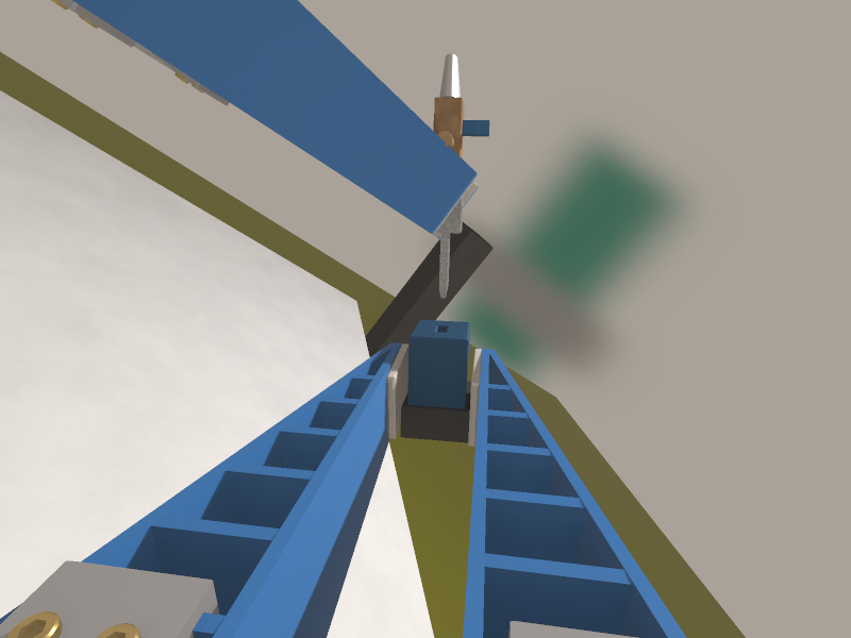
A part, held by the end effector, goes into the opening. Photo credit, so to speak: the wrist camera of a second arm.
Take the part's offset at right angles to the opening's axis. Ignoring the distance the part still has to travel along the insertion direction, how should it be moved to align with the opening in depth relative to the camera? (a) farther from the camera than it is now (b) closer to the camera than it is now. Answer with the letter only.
b
